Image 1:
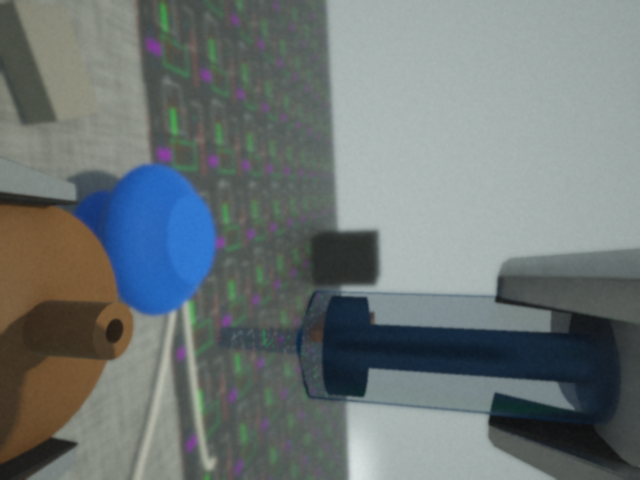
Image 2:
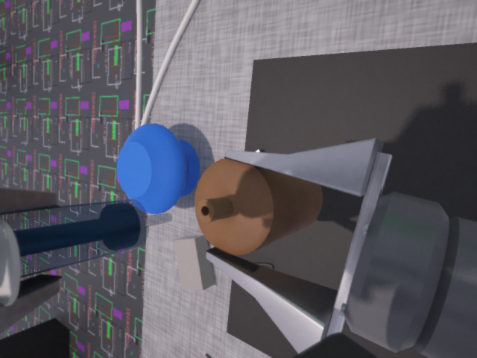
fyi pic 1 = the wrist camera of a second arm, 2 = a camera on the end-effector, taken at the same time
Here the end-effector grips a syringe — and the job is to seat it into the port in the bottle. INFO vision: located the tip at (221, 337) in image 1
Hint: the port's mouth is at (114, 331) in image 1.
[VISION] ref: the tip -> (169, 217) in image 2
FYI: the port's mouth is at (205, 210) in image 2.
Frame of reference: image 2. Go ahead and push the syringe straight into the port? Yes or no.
Yes. It's lined up and straight, so guide it straight in.
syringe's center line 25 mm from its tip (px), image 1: (349, 344)
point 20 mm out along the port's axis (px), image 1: (202, 336)
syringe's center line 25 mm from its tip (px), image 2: (119, 226)
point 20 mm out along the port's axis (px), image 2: (175, 216)
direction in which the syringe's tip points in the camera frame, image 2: [0.57, -0.03, 0.82]
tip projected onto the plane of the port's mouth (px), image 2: (205, 211)
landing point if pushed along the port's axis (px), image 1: (114, 331)
